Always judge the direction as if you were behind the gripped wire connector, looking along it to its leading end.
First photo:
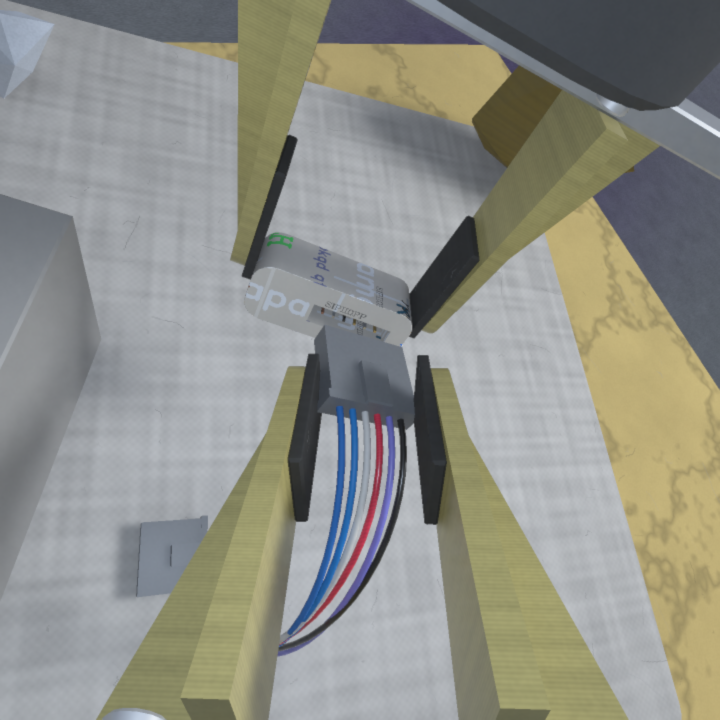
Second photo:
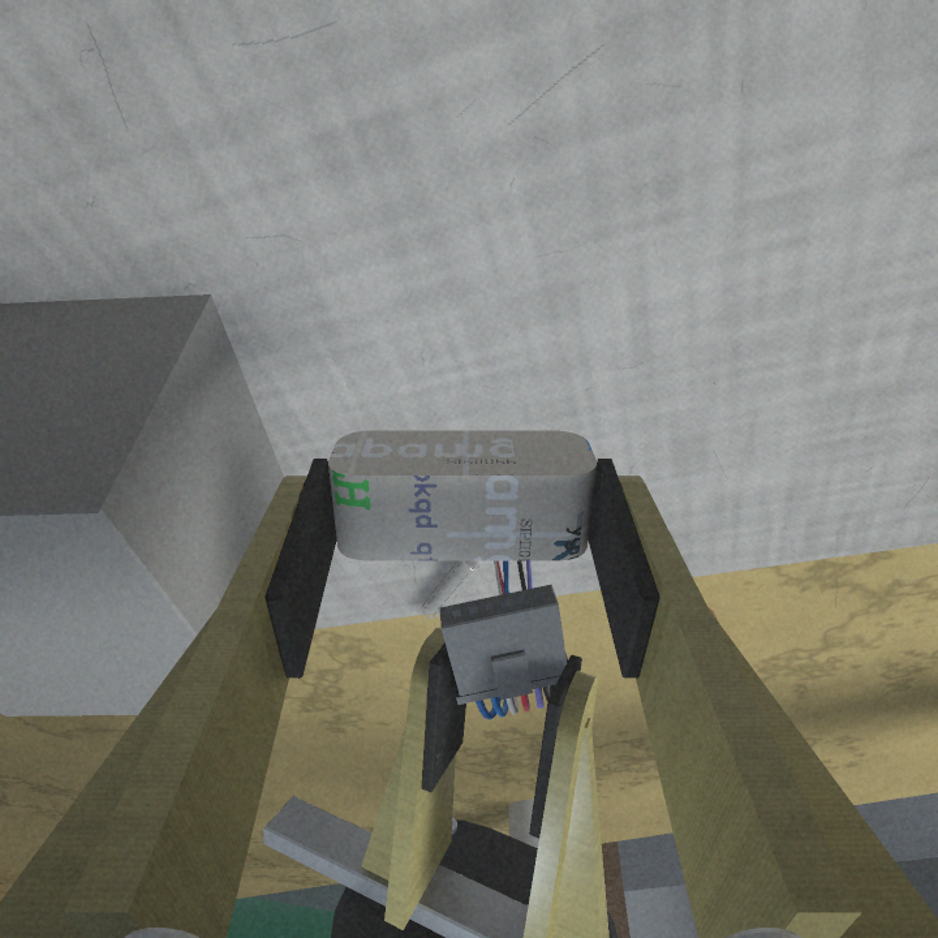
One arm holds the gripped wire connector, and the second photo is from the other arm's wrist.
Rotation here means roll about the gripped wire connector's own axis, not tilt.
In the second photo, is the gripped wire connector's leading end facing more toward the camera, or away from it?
toward
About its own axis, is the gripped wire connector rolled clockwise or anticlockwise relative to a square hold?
clockwise
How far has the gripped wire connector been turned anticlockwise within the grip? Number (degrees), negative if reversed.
-30
